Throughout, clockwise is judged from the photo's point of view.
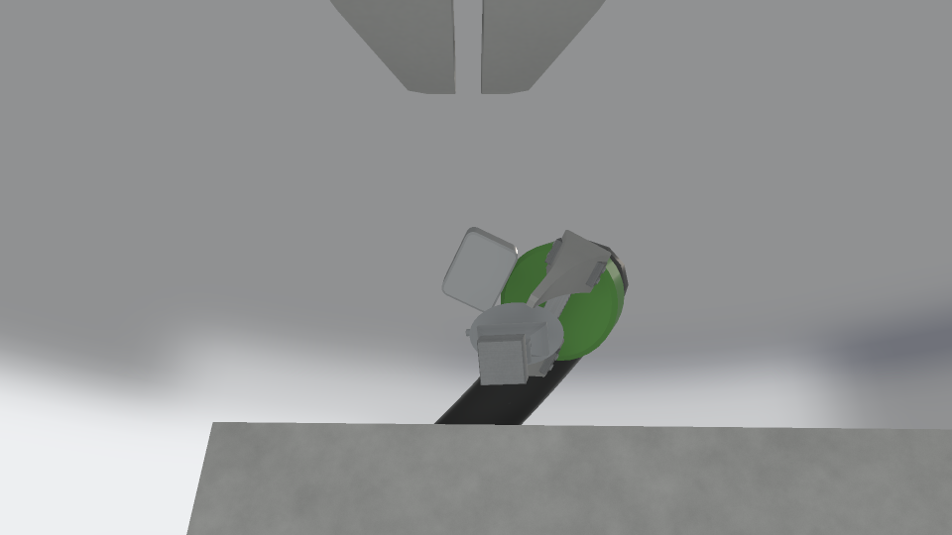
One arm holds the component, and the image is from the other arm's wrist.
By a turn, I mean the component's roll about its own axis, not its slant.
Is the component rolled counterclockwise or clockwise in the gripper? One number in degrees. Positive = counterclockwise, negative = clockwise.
31
